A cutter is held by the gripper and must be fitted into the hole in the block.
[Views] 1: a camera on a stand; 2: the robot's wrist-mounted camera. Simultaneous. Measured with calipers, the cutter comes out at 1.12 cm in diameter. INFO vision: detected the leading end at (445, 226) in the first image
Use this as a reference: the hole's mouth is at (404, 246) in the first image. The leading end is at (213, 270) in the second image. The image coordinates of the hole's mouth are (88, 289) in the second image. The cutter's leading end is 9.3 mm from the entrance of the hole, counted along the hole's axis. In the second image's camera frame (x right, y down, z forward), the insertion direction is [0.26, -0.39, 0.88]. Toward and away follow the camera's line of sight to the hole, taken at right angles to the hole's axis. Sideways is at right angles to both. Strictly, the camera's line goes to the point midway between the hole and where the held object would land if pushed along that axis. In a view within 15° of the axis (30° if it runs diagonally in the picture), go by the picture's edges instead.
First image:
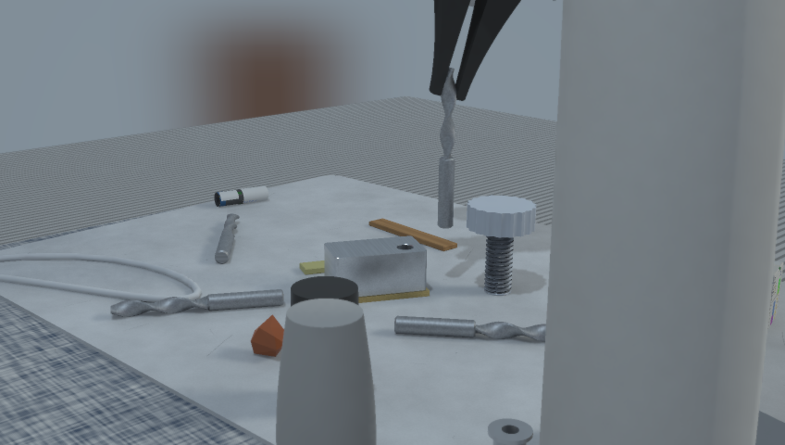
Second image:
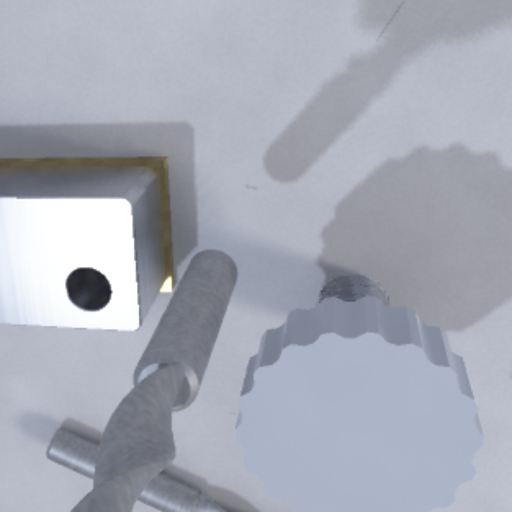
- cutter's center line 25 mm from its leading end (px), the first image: (446, 193)
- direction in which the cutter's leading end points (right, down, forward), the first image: [-0.01, 0.96, 0.29]
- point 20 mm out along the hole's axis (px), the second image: (61, 324)
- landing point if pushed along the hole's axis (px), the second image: (219, 255)
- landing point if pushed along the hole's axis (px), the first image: (444, 239)

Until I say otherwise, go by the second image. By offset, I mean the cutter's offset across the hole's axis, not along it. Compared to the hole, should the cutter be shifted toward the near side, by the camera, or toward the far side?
Toward the far side, 26.3 mm.
